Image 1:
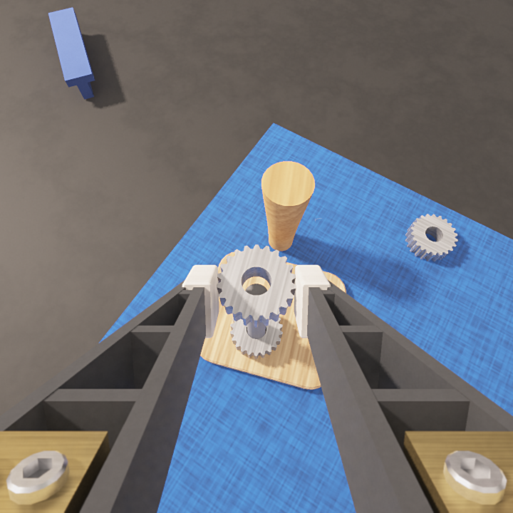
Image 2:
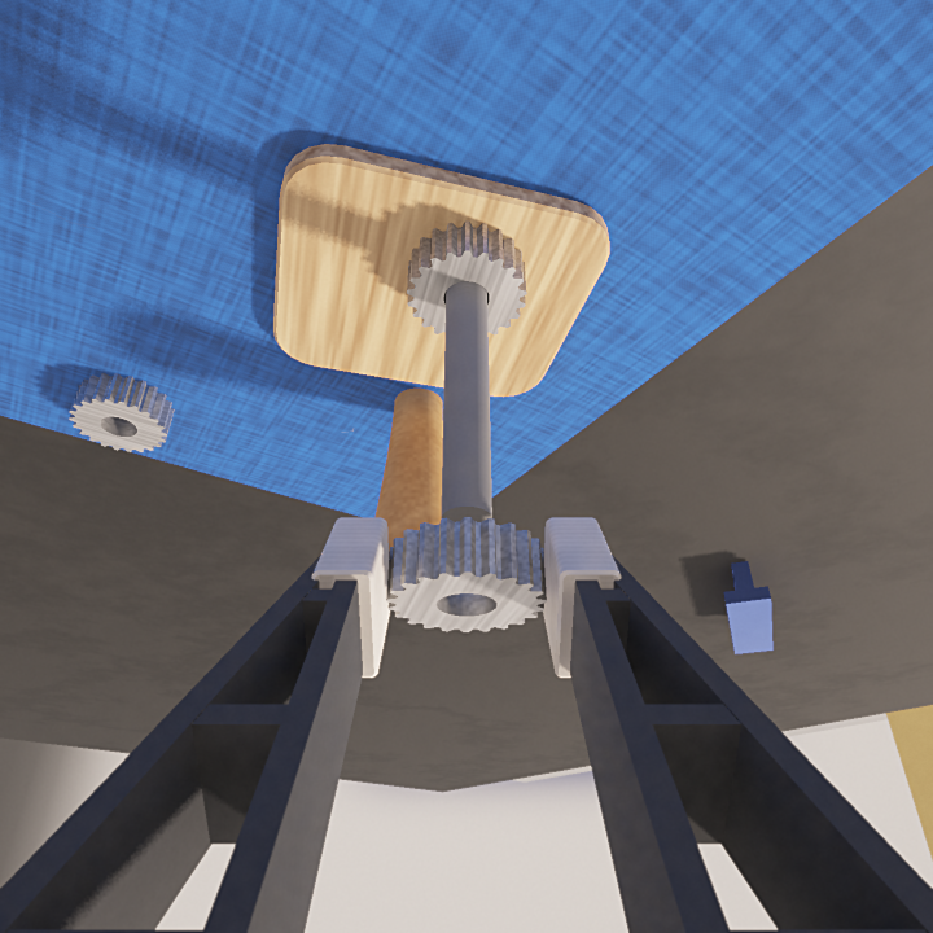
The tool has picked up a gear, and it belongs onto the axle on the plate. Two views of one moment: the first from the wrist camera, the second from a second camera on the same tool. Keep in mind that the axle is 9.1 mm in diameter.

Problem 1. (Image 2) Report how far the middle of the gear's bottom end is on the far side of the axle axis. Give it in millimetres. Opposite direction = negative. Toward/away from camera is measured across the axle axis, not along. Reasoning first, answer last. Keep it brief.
Image 2: leading end at [466, 553], axle at [466, 519]
Image 1: leading end at [256, 290], axle at [256, 295]
Let g be the gap along the axis, d the offset away from image 2's camera, and s the offset to the right in image 2
s ≈ 0.0 mm
In image 2 it looks 5.9 mm out along the axis: 0.88 g + 0.48 d = 5.9
In image 1 it looks 1.8 mm out along the axis: 0.3 g + 0.95 d = 1.8
Solving: g = 6.9 mm, d = -0.3 mm
Answer: -0.3
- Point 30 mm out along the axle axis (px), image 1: [256, 263]
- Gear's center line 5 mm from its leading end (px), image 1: [256, 285]
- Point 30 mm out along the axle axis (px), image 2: [466, 691]
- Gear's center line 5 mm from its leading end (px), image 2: [466, 580]
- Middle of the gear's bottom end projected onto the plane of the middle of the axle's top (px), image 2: [466, 518]
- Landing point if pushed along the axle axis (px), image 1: [256, 295]
